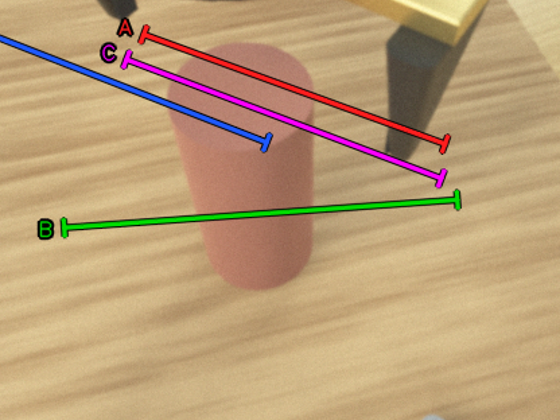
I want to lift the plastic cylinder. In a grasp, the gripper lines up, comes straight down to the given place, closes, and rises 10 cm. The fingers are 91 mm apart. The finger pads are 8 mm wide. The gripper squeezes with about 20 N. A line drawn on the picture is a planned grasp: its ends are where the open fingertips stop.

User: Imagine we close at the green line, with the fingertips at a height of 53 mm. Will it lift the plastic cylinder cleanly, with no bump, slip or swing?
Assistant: No.
